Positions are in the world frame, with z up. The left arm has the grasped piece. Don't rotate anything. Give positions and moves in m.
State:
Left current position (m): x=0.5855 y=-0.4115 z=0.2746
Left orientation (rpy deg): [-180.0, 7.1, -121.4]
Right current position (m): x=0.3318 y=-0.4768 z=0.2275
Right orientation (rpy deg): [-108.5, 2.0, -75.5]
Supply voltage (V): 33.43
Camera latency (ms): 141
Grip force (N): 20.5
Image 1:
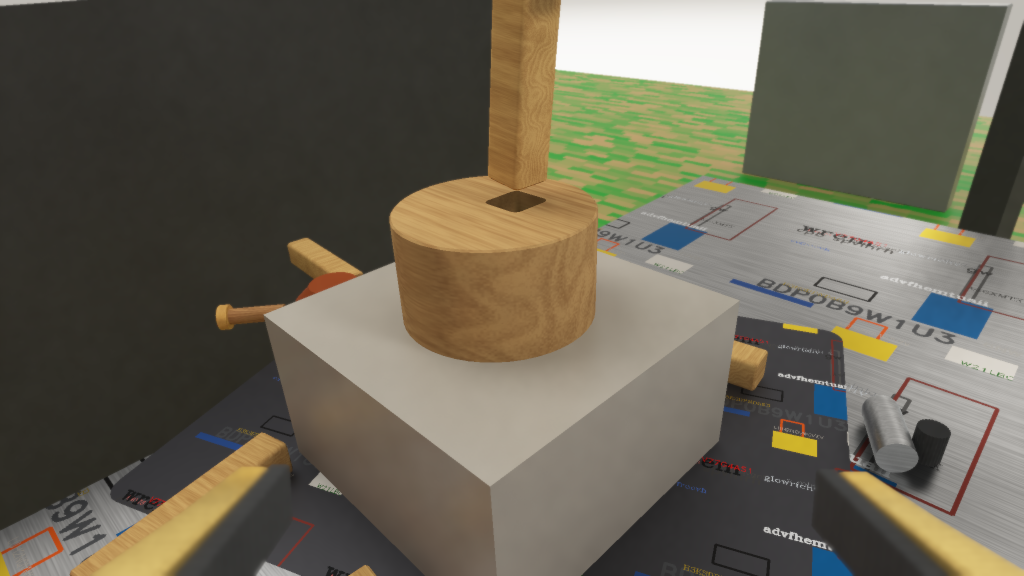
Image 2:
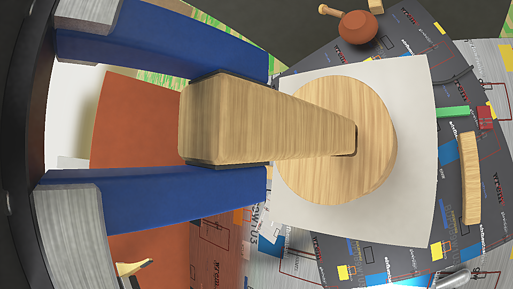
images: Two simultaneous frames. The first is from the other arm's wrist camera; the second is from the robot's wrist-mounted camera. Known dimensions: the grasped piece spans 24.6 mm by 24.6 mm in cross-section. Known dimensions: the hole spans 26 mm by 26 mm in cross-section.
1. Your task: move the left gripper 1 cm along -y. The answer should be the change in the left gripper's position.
x=0.0000 y=-0.0100 z=0.0000
